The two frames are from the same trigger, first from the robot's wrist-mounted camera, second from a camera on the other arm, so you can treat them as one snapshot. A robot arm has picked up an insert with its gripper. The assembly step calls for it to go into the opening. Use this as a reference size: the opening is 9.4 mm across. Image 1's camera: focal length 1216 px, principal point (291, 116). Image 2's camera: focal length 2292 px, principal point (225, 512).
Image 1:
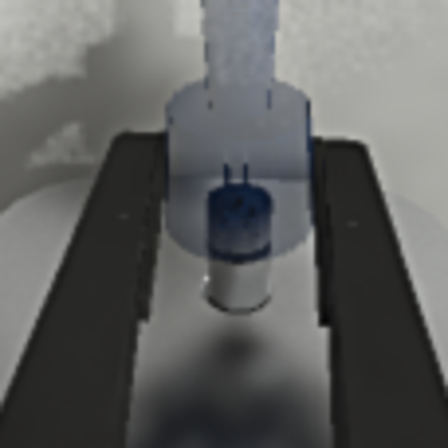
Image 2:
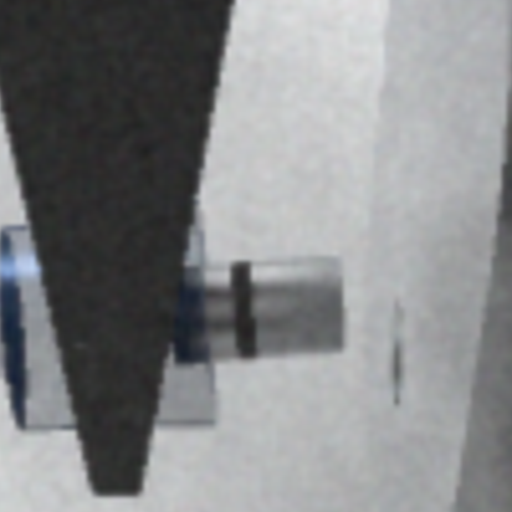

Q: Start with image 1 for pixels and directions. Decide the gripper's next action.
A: Swing the insert's rear end 6° to the near side, pivoting on its tip. Shift the insert 5.9 mm to the far side. Then slide it straight in.
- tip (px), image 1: (239, 291)
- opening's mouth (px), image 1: (237, 289)
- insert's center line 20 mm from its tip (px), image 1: (239, 160)
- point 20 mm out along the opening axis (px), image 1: (241, 173)
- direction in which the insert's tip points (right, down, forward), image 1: [-0.02, 0.88, 0.47]
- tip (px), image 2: (342, 303)
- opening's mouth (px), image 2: (396, 356)
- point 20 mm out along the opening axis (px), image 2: (161, 352)
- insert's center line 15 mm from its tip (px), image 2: (162, 317)
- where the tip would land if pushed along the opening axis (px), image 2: (402, 304)
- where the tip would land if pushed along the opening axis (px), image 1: (238, 319)
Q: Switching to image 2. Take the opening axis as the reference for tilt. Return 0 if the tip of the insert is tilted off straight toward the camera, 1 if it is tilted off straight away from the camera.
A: 0
